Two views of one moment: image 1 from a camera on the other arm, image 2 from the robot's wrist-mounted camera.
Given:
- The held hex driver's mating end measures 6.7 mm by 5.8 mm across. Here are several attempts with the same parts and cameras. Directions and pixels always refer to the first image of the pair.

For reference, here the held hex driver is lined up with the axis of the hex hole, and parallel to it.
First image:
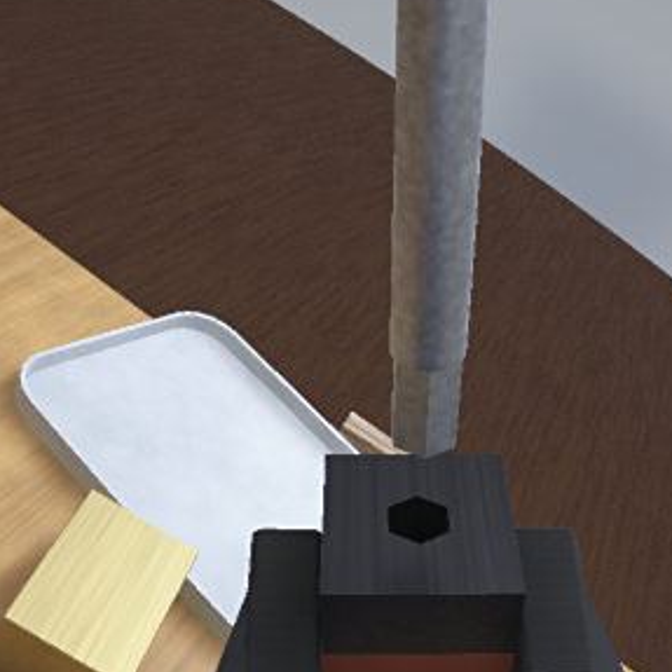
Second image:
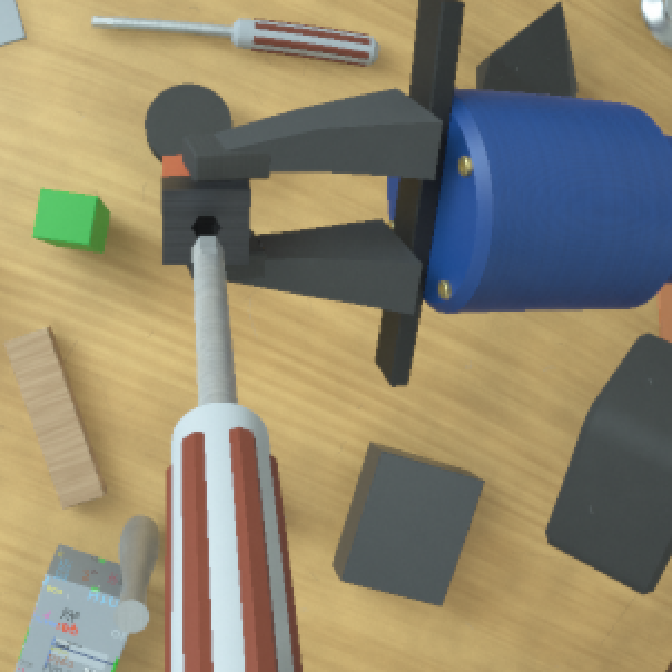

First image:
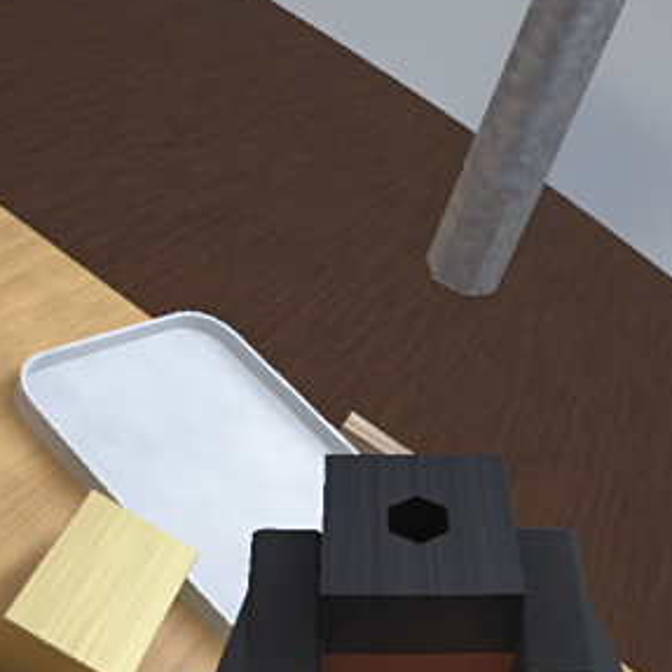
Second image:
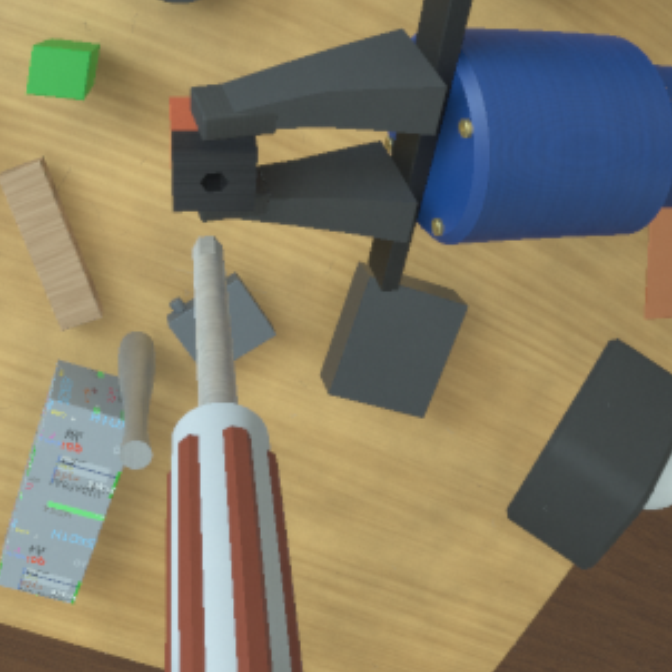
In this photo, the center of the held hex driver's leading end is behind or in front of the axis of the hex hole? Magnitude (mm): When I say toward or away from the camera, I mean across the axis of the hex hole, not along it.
3.2 mm behind
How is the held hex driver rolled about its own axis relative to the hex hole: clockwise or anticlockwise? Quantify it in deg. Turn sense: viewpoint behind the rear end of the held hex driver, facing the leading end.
7° anticlockwise
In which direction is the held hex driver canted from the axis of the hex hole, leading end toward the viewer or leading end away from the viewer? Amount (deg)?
3° toward
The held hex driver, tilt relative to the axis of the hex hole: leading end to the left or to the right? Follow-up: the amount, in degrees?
18° left
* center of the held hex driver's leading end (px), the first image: [458, 278]
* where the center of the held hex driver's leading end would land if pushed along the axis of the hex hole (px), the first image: [442, 499]
